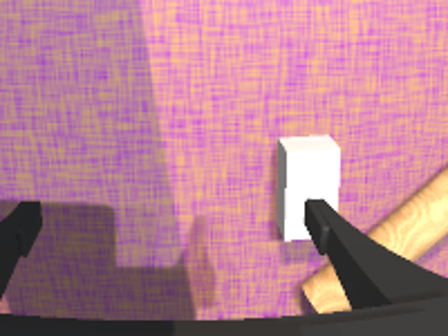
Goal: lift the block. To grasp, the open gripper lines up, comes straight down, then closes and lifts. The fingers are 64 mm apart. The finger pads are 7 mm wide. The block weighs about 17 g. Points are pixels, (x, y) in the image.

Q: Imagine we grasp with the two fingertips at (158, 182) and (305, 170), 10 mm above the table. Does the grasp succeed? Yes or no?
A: No
